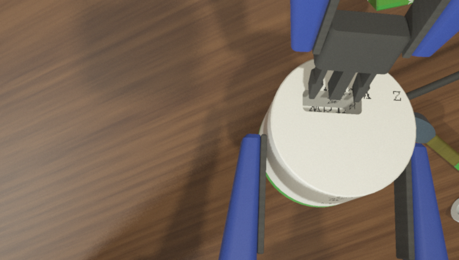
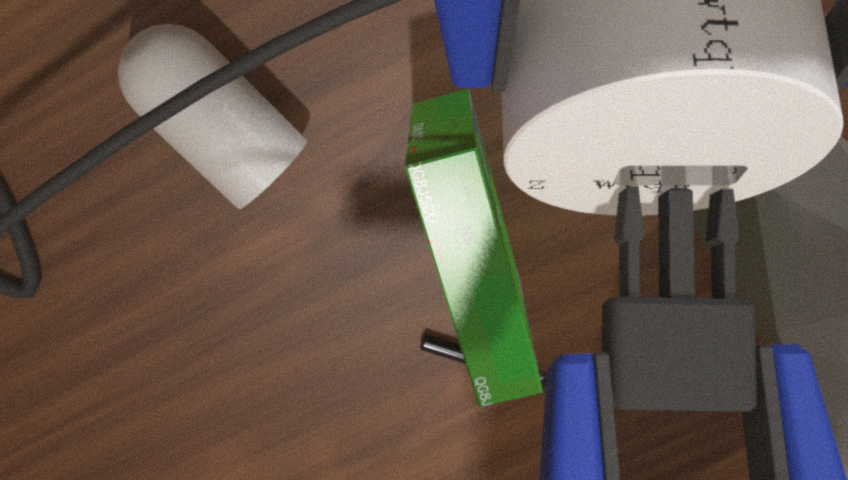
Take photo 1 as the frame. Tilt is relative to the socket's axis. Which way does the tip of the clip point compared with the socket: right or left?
Left
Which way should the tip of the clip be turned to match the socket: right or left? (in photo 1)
Right
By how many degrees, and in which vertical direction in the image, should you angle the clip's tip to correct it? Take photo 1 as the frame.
14° up
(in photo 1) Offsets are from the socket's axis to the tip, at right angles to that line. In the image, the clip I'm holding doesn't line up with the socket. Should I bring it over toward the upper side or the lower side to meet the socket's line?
lower
